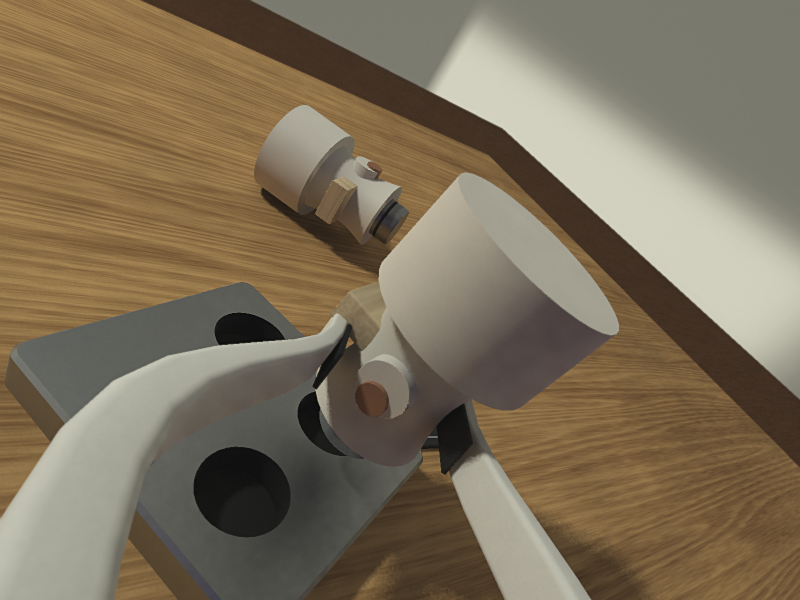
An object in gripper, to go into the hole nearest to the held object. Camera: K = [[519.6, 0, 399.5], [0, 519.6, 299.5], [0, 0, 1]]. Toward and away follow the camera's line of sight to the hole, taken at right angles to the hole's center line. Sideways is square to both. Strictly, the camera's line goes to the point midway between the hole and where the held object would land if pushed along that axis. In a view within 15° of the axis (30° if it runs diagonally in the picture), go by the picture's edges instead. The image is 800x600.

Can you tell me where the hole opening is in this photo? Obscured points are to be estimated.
(334, 421)
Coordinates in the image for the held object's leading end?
(349, 426)
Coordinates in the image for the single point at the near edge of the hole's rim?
(316, 445)
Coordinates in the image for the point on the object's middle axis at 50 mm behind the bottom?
(450, 332)
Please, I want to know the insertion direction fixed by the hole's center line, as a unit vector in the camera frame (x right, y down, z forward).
[-0.50, 0.72, 0.47]
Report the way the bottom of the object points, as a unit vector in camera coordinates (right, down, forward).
[-0.62, 0.65, 0.45]
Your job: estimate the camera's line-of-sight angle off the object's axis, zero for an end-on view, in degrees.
50 deg
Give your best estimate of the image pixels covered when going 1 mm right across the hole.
2.8
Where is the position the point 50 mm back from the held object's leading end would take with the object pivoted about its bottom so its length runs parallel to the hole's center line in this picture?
(430, 319)
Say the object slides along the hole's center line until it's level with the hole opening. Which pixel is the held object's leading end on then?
(332, 448)
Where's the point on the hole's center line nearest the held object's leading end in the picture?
(350, 399)
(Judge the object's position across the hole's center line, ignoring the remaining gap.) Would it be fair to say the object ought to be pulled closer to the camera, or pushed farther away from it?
pushed
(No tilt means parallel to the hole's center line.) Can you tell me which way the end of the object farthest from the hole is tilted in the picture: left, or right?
Right
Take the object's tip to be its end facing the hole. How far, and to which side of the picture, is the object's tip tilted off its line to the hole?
8° to the left
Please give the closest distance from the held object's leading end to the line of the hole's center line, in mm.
12.0 mm
